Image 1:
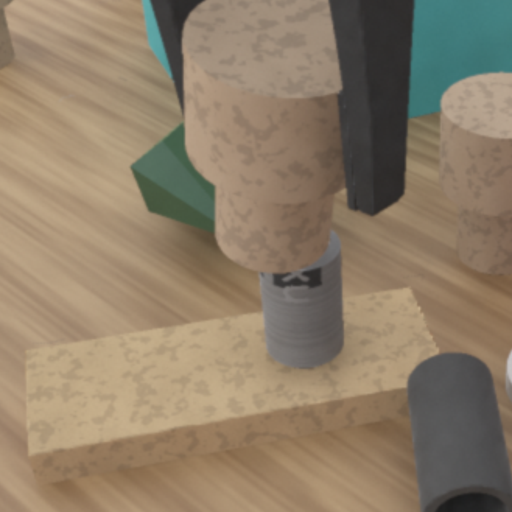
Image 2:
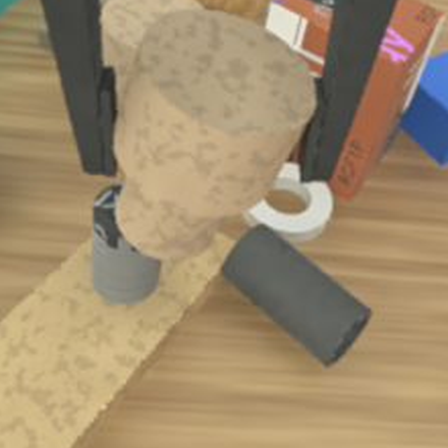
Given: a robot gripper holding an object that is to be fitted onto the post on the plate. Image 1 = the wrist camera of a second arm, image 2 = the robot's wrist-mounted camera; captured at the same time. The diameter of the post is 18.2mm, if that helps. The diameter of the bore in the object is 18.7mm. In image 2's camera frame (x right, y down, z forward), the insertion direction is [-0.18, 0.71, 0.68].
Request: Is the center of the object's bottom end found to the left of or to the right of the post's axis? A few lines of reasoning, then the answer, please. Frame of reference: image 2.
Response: Leading end at [166, 218], post at [131, 203]
Gap along the axis ≈ 12.2 mm
Pushed straight on, it lands at [161, 252]
Its miss has a component of 35.6 px to the right
Scale that way ≈ 4.29 px/mm
Offset = 35.6 / 4.29 = 8.3 mm
Final answer: Right
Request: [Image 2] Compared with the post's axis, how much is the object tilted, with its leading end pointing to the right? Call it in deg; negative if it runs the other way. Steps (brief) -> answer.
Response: Leading end at [166, 218]
30 mm back along its center line: [206, 125]
If it were straight, that would be at [180, 119]
The difference has a component of 27.0 px to the right
At about 5.21 px/mm, that's 27.0 / 5.21 = 5.2 mm
Its tail end leans asin(5.2 / 30) = 10° that way, so its leading end points to the left
Final answer: -10
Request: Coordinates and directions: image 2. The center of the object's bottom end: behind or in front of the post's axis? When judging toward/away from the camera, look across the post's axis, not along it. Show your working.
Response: Image 2: leading end at [166, 218], post at [131, 203]
Image 1: leading end at [273, 234], post at [298, 238]
Let g be the gap along the axis, d the offset away from image 2's camera, and s the offset to the right in image 2
s ≈ 8.3 mm
In image 2 it looks -2.8 mm out along the axis: 0.65 g + 0.76 d - 0.03 s = -2.8
In image 1 it looks -4.9 mm across the axis (right is positive): 0.75 d + 0.66 s = -4.9
Solving: g = 12.3 mm, d = -13.8 mm
Final answer: In front
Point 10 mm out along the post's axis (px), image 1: [295, 199]
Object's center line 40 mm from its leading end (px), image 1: [282, 63]
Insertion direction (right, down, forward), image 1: [0.00, 0.76, 0.65]
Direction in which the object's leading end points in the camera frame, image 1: [-0.12, 0.66, 0.74]
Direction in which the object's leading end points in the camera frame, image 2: [-0.35, 0.67, 0.66]
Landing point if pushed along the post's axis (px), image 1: [277, 283]
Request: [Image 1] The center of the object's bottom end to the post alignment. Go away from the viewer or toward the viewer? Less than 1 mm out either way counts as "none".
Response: Away
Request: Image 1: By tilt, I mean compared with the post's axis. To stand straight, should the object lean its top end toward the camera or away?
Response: away
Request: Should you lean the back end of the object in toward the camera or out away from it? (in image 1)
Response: away
